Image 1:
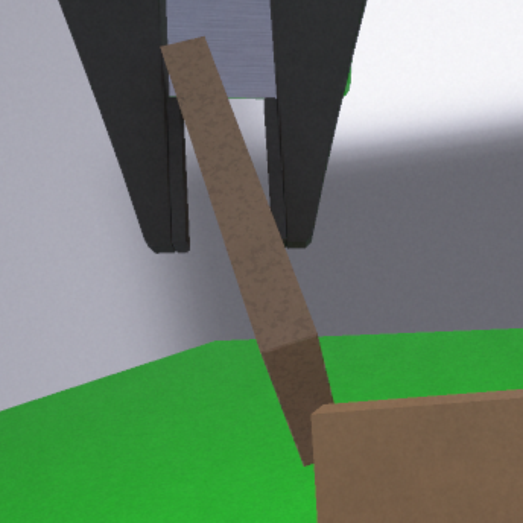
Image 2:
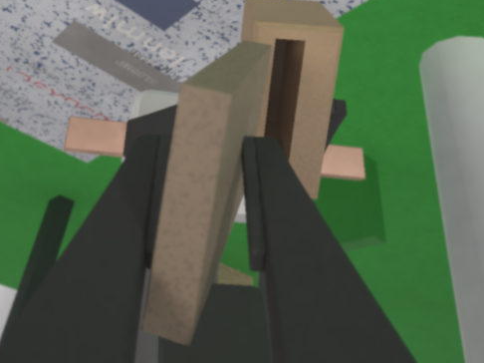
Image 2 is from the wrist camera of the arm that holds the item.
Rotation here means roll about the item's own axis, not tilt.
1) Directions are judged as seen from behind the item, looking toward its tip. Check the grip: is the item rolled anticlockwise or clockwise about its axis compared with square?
Clockwise
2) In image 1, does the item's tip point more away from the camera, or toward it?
Toward
